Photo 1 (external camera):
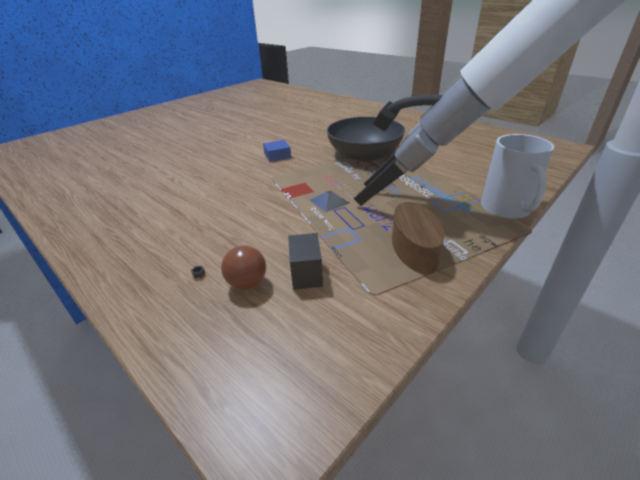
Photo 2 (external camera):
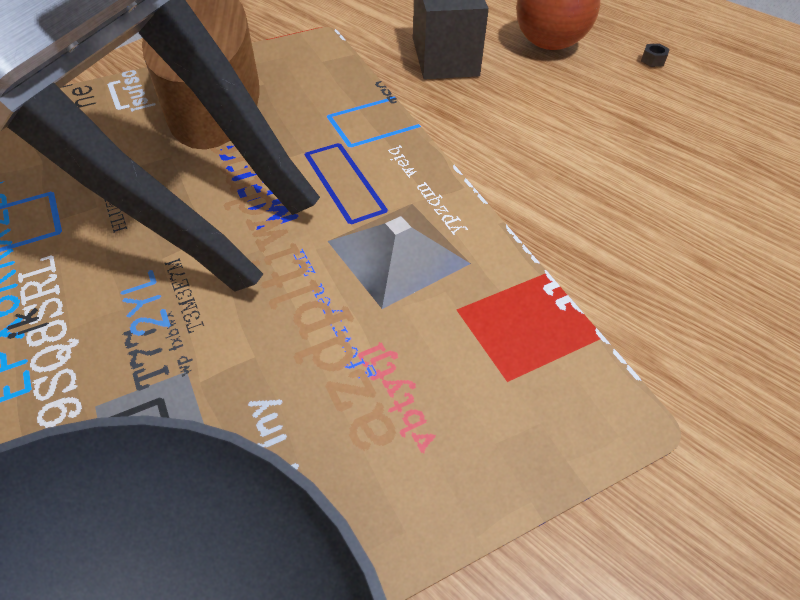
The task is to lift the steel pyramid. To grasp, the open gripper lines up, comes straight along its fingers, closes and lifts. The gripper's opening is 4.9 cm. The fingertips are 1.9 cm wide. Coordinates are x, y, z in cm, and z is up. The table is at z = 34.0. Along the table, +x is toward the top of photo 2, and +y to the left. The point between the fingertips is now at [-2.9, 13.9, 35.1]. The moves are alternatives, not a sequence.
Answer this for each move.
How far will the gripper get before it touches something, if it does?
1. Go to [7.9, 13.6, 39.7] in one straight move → All the way
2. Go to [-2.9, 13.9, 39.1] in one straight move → All the way
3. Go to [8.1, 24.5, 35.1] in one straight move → About 5.1 cm
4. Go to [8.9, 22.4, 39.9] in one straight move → About 7.0 cm
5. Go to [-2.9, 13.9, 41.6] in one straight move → All the way
